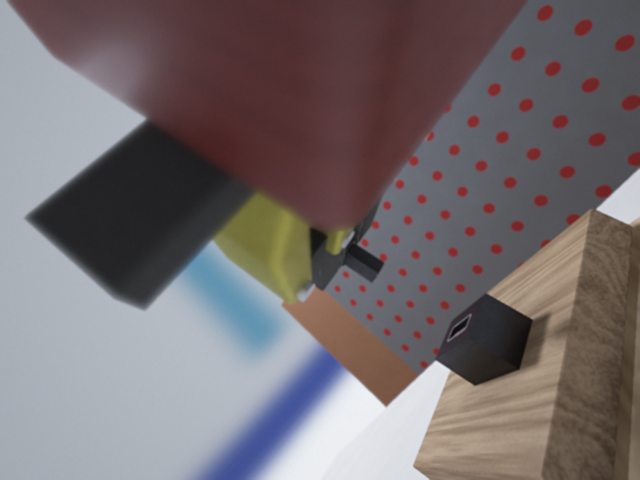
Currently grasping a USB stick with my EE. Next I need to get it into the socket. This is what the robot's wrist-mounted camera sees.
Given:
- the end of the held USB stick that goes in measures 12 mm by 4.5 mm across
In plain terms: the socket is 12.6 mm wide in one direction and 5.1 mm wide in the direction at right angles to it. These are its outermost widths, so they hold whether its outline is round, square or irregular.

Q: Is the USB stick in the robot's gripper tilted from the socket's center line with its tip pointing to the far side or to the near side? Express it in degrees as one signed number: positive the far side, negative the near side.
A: 1

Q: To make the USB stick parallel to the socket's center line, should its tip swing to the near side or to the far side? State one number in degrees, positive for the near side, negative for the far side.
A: 1

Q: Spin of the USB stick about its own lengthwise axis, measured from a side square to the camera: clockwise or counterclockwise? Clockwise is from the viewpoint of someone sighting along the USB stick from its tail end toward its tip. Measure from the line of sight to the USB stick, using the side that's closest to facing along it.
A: counterclockwise

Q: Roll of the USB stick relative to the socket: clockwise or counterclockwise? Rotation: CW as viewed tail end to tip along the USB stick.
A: clockwise

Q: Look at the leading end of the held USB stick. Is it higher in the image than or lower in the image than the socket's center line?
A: higher

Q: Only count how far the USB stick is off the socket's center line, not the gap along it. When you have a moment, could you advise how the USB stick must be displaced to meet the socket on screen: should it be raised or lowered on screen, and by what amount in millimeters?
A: Lowered, 1.7 mm

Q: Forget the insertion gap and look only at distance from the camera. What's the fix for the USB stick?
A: Move it away from the camera.

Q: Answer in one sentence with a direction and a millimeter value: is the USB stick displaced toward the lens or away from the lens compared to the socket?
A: It is displaced 2.9 mm toward the lens.

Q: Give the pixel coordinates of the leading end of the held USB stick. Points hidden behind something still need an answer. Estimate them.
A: (378, 273)

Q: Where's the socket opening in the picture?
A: (458, 328)

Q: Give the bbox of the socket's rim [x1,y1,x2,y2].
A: [448, 314, 470, 340]

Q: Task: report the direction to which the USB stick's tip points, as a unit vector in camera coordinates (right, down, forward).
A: [0.81, 0.54, -0.24]

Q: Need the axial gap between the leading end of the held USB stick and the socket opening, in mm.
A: 30.6 mm

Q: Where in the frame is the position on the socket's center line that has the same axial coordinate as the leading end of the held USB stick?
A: (376, 277)

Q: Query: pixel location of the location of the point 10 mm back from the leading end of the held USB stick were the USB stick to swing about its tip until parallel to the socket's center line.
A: (353, 258)

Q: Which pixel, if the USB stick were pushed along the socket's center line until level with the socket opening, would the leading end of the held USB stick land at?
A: (463, 325)
